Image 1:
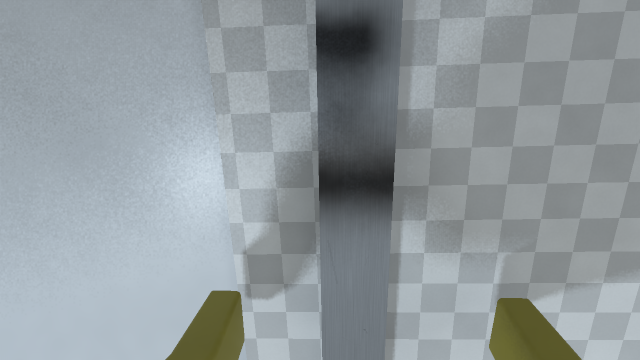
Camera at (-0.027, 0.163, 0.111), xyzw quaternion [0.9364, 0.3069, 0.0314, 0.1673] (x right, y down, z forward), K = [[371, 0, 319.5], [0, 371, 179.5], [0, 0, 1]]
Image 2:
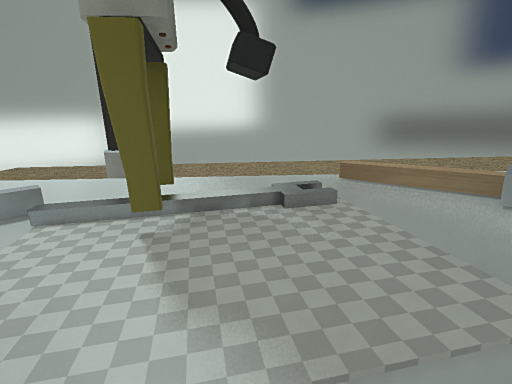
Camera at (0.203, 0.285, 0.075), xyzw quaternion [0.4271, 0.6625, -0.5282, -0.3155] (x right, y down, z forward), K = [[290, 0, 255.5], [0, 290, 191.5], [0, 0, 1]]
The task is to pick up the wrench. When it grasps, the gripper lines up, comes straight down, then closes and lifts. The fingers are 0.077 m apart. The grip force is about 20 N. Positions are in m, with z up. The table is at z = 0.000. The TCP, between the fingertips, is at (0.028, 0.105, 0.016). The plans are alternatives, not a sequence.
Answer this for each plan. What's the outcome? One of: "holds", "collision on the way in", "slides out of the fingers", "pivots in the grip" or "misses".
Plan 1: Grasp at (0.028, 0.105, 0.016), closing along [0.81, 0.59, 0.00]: misses
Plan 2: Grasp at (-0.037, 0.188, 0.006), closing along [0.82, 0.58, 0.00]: pivots in the grip
